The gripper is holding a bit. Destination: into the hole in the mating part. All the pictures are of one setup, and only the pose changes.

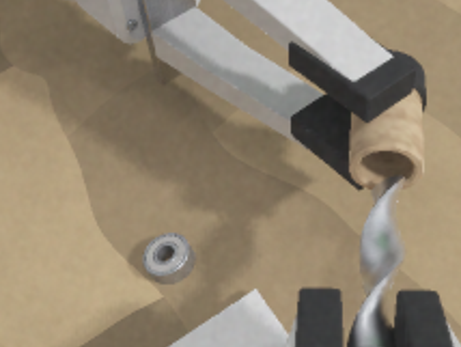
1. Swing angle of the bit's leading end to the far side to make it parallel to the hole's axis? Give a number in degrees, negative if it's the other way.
-7.4
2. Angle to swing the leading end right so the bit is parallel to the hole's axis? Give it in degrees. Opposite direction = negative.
-3.1
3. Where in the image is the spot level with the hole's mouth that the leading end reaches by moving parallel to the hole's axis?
(388, 180)
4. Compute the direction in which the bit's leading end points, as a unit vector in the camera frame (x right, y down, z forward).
[0.14, -0.82, 0.55]

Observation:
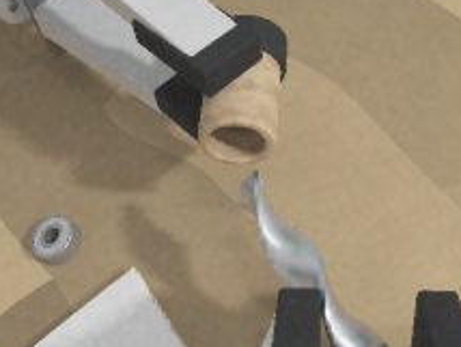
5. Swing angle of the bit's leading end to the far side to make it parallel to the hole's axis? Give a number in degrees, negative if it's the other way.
-6.4
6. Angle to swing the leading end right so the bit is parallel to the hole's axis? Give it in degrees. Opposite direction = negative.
+33.2
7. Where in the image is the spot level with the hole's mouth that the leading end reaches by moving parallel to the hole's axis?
(248, 155)
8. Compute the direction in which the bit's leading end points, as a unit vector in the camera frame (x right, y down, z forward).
[-0.53, -0.78, 0.32]

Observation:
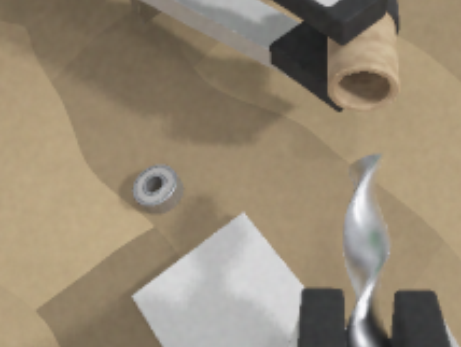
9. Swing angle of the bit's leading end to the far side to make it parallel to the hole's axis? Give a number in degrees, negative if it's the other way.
0.0
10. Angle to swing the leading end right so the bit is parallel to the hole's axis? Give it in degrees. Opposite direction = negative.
0.0
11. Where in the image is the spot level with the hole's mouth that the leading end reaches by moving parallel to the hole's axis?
(363, 90)
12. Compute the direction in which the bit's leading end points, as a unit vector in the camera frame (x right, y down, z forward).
[0.03, -0.93, 0.36]

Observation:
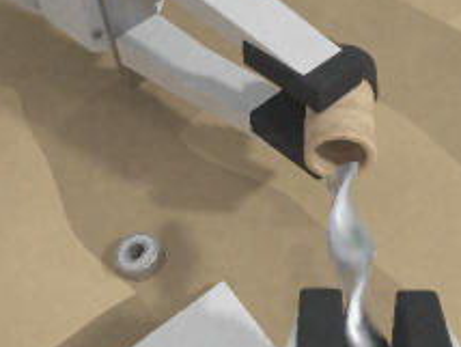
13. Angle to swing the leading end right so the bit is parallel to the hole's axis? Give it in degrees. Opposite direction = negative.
+6.1
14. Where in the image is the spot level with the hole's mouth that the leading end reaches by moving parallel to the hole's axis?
(341, 146)
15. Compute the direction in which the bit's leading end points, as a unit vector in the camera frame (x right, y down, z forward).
[-0.08, -0.89, 0.46]

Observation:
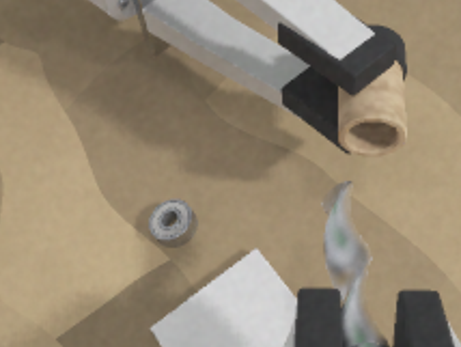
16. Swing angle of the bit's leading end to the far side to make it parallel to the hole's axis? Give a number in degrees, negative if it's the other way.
-17.2
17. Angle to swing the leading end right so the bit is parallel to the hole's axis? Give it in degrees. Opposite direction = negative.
+7.5
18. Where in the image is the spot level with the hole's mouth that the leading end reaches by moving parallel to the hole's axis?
(337, 134)
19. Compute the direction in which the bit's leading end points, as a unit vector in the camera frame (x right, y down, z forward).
[-0.09, -0.78, 0.63]

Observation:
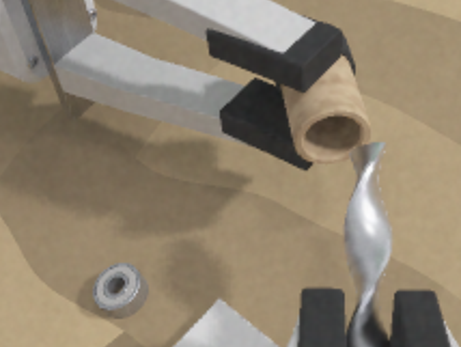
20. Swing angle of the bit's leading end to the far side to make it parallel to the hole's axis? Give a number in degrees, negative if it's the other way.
+17.1
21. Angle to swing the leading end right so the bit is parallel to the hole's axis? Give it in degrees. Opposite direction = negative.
-15.1
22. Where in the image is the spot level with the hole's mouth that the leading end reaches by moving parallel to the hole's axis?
(360, 127)
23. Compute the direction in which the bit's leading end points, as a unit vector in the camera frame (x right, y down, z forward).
[0.02, -0.98, 0.17]
